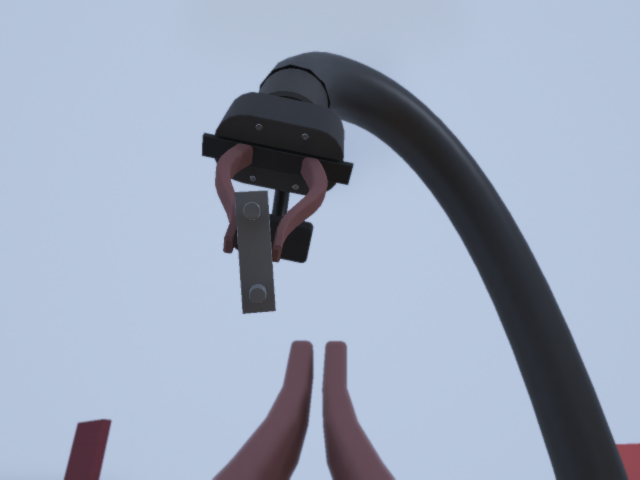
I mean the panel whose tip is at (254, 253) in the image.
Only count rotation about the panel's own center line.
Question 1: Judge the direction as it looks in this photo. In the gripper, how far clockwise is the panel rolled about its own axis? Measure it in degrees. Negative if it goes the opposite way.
-15
